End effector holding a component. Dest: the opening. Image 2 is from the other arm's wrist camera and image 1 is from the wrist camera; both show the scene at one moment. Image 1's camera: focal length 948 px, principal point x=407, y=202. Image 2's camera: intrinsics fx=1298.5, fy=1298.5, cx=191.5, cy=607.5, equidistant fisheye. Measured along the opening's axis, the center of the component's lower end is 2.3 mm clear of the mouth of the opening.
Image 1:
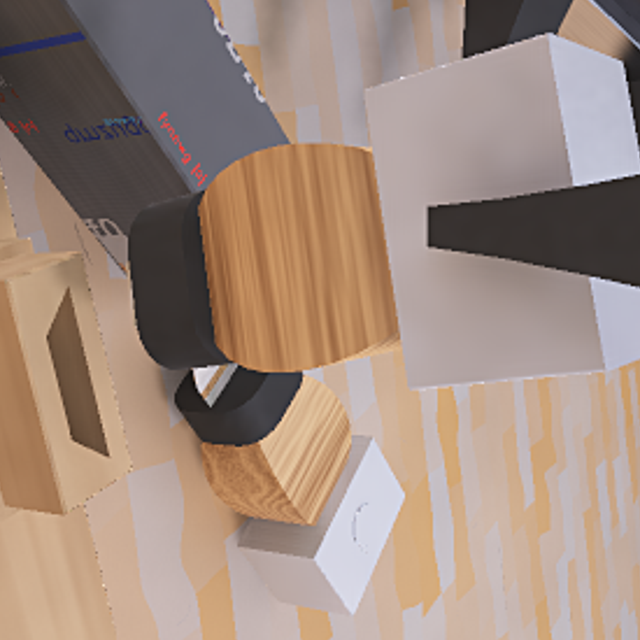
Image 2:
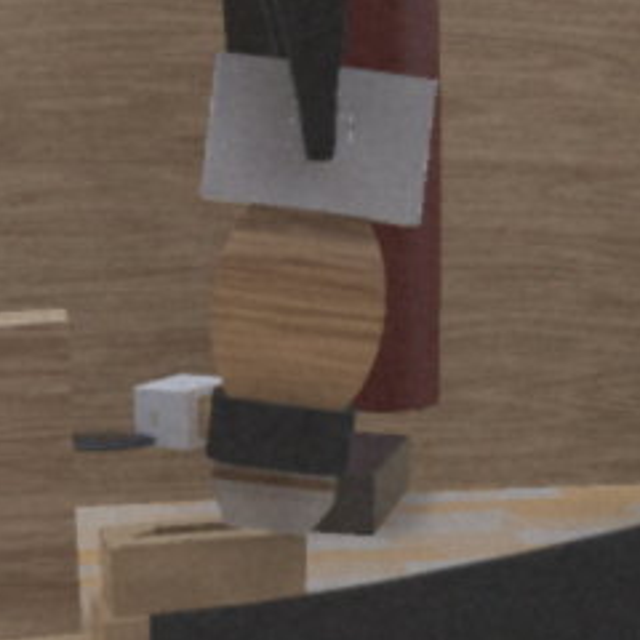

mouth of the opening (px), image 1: x=74, y=381
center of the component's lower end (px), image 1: x=134, y=295
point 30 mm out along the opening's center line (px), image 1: x=233, y=390
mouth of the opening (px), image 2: x=201, y=527
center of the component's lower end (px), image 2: x=267, y=529
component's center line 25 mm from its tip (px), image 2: x=285, y=386
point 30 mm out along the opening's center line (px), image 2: x=197, y=363
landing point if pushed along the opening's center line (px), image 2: x=267, y=542
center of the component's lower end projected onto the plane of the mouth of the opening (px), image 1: x=123, y=295

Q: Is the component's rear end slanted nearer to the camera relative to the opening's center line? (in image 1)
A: yes

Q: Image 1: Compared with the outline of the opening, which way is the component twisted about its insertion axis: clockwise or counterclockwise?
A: It's twisted clockwise.

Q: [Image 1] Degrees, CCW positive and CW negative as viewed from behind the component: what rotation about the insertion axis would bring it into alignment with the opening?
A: 15°

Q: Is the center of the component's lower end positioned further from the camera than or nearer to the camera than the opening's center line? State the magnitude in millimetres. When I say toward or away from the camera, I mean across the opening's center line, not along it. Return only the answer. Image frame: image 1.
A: 8.3 mm further

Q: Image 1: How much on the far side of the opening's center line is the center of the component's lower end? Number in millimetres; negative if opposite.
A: +8.3

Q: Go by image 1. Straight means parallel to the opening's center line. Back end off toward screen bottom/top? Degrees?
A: Toward screen top, 7°

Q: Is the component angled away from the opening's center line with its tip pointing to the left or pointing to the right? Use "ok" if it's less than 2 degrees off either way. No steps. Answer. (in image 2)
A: left

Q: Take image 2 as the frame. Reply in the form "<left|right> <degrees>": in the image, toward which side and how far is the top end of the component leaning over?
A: right 8
